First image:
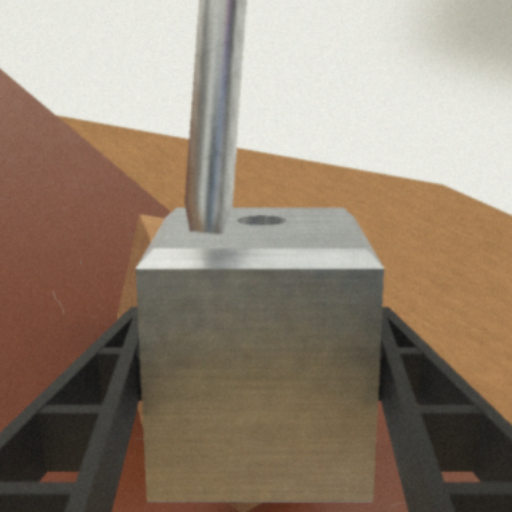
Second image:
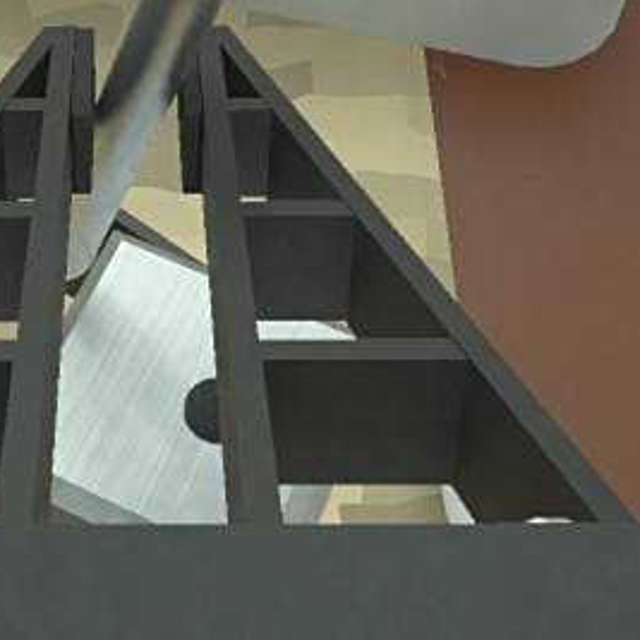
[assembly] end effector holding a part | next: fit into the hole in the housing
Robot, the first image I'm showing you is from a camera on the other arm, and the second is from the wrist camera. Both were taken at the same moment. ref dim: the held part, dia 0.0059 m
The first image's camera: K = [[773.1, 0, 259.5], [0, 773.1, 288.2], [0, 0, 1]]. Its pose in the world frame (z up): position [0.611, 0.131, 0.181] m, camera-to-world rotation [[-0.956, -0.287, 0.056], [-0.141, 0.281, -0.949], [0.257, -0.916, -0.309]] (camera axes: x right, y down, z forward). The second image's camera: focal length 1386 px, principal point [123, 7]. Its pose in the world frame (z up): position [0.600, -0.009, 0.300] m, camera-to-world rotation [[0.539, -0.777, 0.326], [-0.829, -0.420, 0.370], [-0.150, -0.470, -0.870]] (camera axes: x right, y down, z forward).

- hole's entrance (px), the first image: [261, 220]
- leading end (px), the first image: [206, 233]
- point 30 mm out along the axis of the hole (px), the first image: [261, 7]
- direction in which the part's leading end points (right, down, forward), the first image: [-0.07, 1.00, 0.03]
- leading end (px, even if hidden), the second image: [60, 263]
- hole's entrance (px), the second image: [218, 410]
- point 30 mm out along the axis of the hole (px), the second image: [233, 259]
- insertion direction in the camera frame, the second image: [0.01, 0.66, 0.75]
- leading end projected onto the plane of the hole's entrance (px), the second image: [61, 277]
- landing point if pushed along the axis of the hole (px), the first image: [206, 256]

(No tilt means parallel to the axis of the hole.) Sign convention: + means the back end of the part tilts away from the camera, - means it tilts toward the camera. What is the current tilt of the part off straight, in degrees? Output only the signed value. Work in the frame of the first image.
+15

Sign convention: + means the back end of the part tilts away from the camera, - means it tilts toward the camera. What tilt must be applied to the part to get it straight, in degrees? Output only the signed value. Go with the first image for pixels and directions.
-15

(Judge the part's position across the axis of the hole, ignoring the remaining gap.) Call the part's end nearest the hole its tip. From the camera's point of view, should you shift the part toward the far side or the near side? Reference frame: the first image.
The far side

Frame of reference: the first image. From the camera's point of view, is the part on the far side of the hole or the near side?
The near side

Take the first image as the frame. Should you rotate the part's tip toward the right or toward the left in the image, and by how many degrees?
Toward the right, 5°

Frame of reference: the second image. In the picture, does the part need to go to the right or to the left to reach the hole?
It needs to go to the right.

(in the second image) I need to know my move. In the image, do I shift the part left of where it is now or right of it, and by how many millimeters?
Right of it, 16.7 mm
